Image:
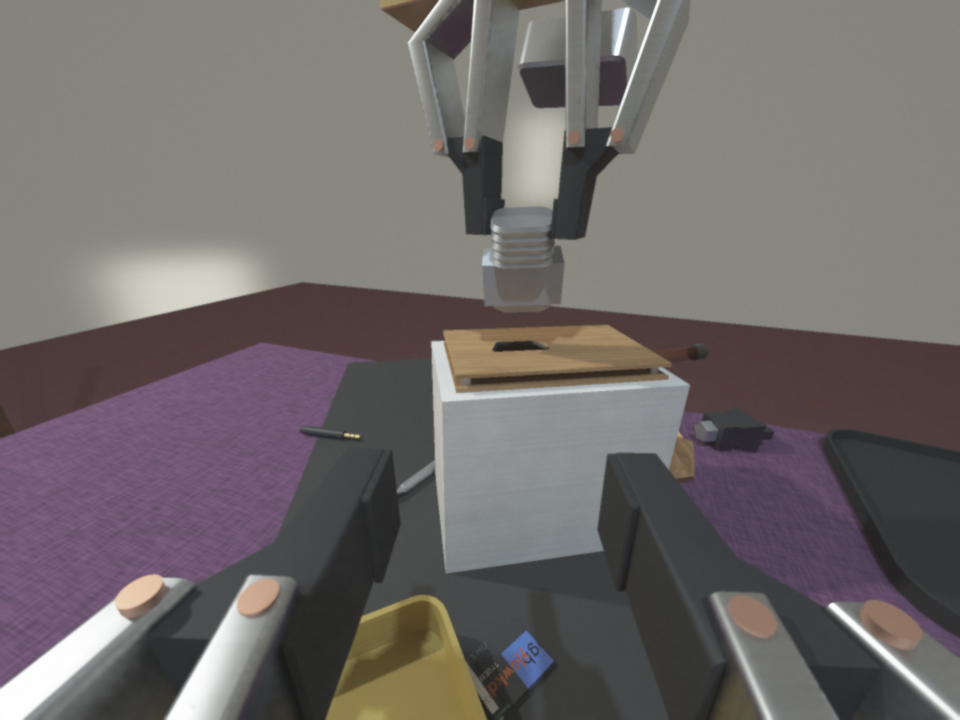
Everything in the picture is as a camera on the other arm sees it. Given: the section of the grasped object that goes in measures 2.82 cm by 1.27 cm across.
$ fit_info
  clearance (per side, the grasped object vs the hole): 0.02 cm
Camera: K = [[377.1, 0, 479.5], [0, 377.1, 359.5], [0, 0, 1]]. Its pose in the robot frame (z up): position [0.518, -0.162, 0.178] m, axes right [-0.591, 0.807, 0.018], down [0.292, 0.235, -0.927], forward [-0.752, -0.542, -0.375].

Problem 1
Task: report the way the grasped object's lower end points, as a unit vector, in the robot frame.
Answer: [-0.33, -0.14, -0.94]
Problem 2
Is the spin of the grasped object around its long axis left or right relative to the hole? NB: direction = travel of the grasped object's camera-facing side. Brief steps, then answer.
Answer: Across its lower end, its midline runs from (503, 307) to (540, 306)
Matched to the hole, that would run from (503, 310) to (539, 304)
So it's rolled about 13° left
Answer: left
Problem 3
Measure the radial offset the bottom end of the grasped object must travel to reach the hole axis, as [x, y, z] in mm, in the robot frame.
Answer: [1.6, 0.4, 0.0]
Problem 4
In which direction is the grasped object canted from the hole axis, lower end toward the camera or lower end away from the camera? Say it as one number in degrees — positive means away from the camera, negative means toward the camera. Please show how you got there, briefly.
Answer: If it were straight, the grasped object would be seen about 76° from end-on
It's seen about 56° from end-on
Its top leans 76 - 56 = 20° toward the camera, so its lower end points away from the camera
Answer: 20
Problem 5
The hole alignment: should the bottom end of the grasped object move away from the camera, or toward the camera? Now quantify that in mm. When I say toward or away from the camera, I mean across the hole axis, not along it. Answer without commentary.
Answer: toward, 1.6 mm
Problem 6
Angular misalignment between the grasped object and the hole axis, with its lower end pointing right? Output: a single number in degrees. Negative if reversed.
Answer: 2
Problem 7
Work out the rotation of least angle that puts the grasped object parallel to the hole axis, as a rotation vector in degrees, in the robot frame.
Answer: [8, -19, 0]
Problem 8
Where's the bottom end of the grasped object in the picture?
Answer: (521, 307)
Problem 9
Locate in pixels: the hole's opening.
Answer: (518, 345)
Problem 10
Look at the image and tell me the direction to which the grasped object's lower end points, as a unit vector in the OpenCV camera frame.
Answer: [0.06, 0.74, 0.67]
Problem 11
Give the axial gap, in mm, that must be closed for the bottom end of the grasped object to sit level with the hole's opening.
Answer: 20.4 mm
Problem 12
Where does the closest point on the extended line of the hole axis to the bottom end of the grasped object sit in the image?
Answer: (520, 307)
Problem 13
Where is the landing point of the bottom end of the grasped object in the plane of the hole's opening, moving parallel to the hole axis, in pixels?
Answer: (519, 344)
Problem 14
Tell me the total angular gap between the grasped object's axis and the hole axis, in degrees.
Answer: 21°
